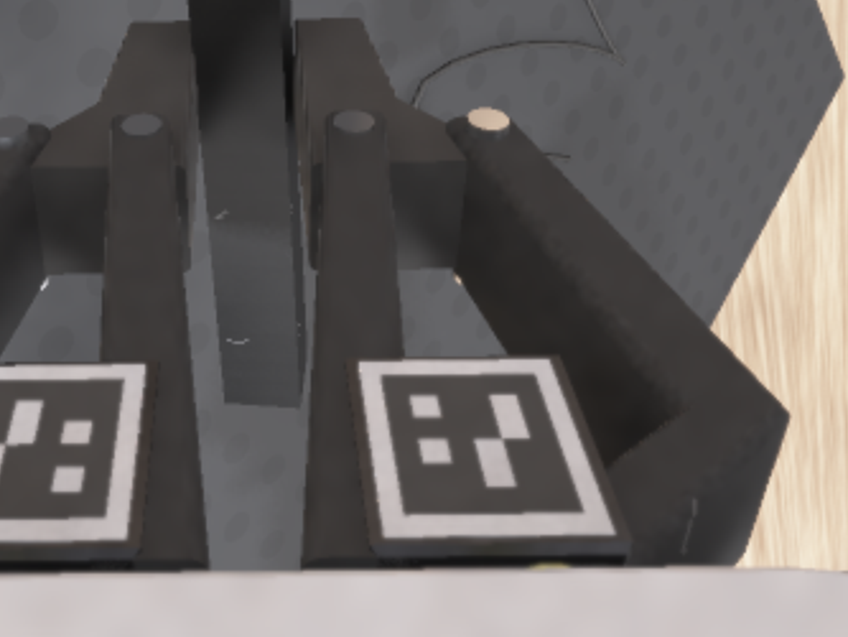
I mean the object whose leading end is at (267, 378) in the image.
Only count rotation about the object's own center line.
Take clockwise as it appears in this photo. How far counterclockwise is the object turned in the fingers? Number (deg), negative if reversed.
-9
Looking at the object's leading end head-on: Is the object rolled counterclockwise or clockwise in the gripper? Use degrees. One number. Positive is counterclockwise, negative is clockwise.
9
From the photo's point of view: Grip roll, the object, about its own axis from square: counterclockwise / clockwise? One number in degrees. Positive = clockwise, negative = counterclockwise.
9
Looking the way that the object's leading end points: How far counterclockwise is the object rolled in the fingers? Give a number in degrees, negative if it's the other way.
-9
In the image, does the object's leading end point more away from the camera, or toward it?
Away
